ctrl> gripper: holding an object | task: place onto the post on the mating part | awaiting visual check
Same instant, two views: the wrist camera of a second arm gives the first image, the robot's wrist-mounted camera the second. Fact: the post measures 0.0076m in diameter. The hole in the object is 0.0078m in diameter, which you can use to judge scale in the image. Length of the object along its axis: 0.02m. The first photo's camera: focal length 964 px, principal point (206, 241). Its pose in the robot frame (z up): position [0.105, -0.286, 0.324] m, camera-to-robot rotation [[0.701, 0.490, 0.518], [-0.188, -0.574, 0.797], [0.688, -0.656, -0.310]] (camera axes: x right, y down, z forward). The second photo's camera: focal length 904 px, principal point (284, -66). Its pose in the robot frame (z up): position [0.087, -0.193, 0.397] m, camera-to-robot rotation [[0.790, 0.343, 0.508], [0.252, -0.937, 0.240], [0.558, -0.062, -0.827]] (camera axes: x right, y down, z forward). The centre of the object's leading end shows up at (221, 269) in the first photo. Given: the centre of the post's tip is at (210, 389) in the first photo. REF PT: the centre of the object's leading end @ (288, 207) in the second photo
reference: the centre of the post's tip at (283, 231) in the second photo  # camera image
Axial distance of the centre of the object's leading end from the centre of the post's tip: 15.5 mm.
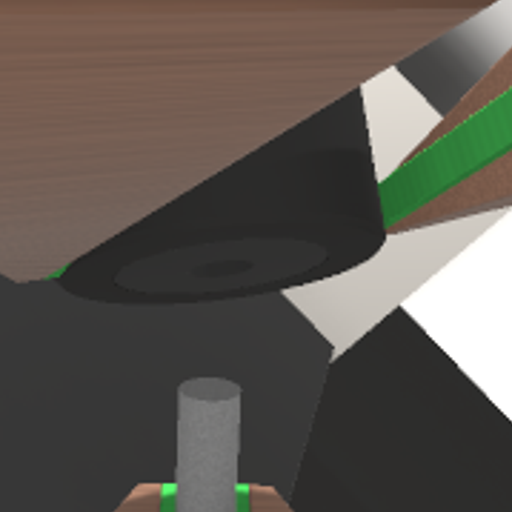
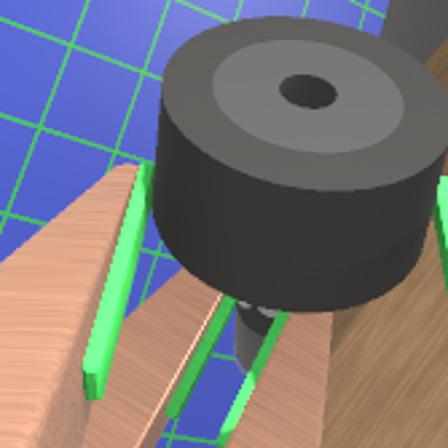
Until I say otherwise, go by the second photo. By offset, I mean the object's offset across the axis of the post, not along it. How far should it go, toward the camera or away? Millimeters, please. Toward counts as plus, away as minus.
-1.5 mm

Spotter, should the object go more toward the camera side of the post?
No

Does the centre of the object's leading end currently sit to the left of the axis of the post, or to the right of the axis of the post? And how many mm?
right, 0.3 mm

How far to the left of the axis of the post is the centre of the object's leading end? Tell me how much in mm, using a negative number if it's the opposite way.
-0.3

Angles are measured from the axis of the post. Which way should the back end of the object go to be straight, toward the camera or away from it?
Toward the camera, by 30°.

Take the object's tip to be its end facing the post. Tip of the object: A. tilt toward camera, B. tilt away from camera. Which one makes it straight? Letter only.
B
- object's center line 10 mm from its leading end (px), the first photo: (211, 188)
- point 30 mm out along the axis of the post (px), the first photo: (219, 143)
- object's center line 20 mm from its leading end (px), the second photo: (308, 91)
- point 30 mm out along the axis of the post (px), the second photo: (294, 158)
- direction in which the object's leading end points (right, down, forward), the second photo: [-0.13, 0.90, 0.42]
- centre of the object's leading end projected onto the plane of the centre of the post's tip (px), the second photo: (283, 241)
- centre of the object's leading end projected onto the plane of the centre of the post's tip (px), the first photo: (216, 393)
